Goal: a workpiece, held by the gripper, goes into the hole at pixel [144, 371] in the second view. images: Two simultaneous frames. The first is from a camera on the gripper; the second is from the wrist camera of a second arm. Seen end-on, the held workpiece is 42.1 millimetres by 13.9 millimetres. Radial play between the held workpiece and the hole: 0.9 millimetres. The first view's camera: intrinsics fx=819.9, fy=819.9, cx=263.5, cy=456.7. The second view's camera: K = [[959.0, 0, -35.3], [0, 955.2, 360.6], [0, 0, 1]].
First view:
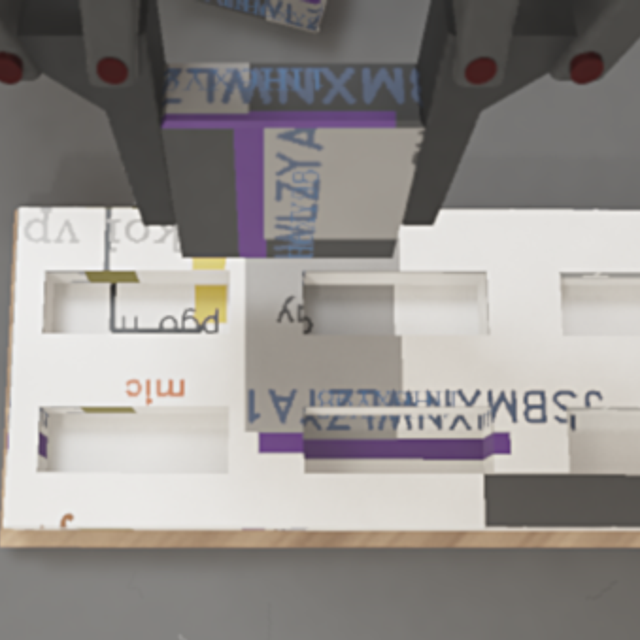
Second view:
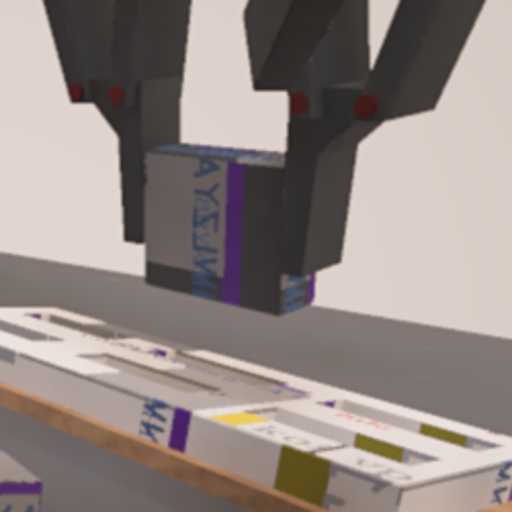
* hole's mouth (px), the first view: (395, 302)
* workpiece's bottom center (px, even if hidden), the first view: (286, 232)
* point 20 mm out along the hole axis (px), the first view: (411, 271)
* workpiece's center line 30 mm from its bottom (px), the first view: (291, 120)
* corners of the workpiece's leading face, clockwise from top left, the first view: (187, 207), (384, 207), (388, 257), (185, 257)
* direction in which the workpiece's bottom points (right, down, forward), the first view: [0.00, 0.38, 0.93]
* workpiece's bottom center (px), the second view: (225, 294)
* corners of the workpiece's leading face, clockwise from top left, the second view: (149, 285), (179, 275), (309, 304), (278, 317)
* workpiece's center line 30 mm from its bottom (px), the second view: (229, 177)
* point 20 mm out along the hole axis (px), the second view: (155, 302)
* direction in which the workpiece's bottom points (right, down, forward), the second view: [0.07, 0.93, 0.36]
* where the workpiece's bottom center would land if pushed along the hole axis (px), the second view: (207, 397)
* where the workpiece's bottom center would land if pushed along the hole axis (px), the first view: (282, 280)

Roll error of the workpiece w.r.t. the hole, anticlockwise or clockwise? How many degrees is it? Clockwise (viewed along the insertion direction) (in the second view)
0.0°

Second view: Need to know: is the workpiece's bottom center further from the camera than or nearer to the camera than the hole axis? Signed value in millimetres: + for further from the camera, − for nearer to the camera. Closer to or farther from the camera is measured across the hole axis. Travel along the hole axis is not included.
-20.6

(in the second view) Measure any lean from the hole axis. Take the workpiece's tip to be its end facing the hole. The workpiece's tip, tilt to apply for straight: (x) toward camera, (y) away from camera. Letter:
x

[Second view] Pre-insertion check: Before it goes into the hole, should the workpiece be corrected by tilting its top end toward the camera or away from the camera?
Its top end should be tilted 11.4° away from the camera.

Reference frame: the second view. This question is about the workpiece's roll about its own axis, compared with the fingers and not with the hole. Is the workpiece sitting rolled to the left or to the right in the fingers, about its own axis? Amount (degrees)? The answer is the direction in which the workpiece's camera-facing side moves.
0.0°
